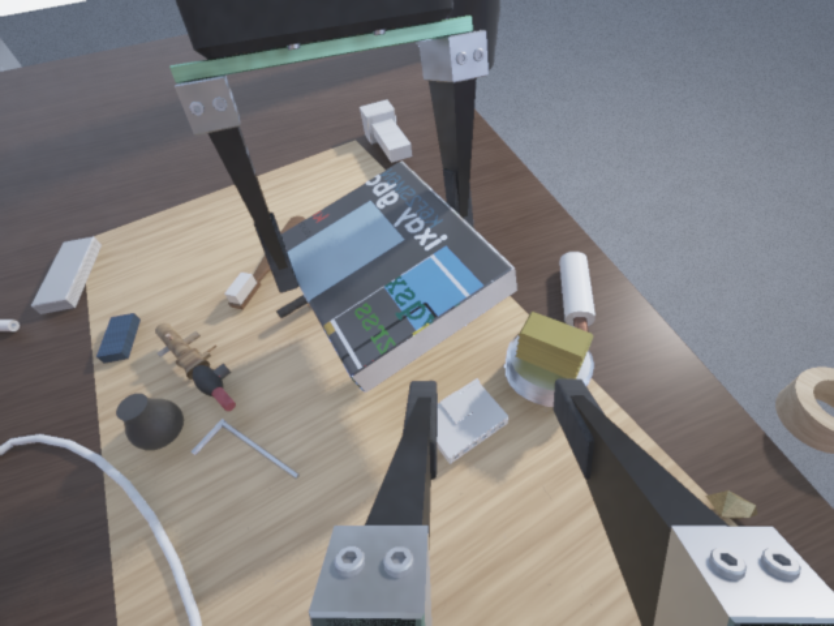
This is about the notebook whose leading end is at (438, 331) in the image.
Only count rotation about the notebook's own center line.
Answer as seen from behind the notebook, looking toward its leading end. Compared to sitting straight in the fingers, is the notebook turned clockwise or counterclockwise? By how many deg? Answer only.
14° clockwise
